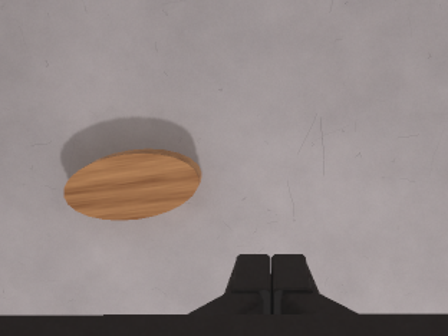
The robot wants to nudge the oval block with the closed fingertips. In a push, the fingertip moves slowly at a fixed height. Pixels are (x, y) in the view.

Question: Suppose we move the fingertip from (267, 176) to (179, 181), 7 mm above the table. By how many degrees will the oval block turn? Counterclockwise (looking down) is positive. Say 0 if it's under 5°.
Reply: 0
